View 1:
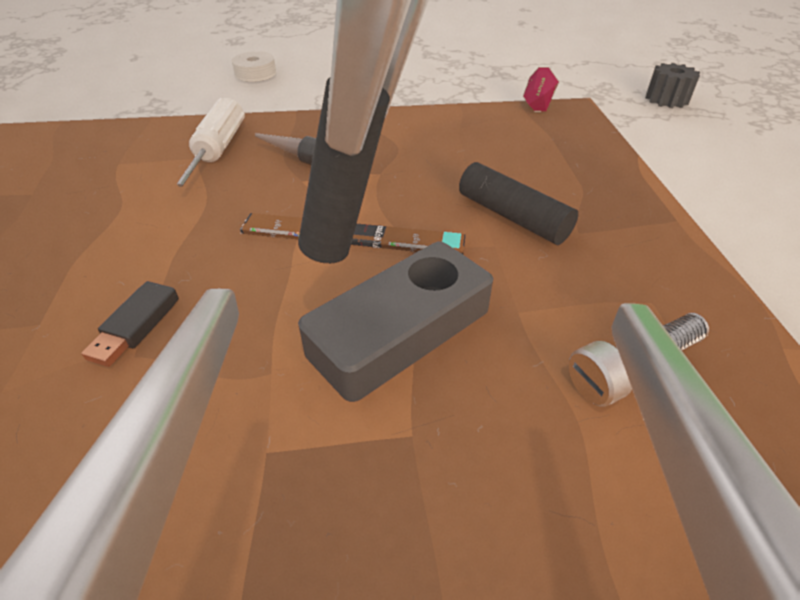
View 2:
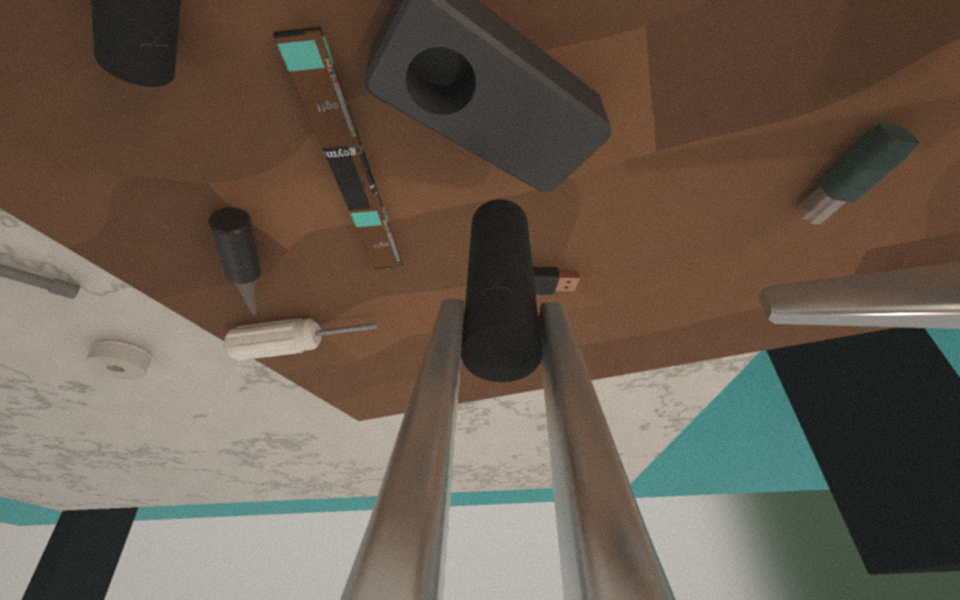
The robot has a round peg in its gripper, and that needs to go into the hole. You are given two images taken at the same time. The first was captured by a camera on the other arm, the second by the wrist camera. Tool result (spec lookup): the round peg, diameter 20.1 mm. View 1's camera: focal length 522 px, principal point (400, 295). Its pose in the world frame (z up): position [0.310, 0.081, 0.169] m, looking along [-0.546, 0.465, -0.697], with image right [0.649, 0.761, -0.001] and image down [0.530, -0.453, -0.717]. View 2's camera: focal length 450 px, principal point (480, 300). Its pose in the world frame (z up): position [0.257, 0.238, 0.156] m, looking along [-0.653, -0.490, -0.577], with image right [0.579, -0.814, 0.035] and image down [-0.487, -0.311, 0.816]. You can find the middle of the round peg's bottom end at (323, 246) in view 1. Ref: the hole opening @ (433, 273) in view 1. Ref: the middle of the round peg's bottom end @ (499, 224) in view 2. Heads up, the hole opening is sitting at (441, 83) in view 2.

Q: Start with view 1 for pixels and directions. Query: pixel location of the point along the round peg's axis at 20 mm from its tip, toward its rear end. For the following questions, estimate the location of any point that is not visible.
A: (333, 204)
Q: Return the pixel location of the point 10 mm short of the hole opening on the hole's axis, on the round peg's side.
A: (434, 255)
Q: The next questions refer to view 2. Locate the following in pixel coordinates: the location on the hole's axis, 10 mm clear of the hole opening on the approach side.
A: (440, 101)
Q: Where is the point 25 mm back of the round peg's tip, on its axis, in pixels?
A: (500, 265)
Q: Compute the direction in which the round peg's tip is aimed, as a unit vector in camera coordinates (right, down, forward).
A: [0.03, -0.64, 0.77]
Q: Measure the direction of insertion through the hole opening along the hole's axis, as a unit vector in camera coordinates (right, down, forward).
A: [-0.04, -0.82, 0.58]
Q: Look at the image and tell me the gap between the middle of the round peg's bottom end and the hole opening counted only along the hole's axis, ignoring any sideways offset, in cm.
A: 2.1
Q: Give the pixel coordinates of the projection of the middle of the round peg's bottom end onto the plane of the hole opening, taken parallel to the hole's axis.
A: (496, 184)
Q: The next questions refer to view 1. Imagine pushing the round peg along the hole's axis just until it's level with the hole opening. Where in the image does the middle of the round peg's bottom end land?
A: (329, 285)
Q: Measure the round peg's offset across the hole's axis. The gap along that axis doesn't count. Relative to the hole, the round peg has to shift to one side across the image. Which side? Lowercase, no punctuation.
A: right
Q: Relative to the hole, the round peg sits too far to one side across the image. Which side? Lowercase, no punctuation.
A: left
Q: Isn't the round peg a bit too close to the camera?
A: Yes
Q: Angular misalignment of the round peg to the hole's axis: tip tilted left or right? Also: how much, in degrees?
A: 15 deg left
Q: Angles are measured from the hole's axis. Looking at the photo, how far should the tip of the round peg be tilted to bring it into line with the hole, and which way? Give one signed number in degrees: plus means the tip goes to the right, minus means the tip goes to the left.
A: 15°
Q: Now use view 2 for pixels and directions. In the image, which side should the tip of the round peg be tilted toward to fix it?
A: Left
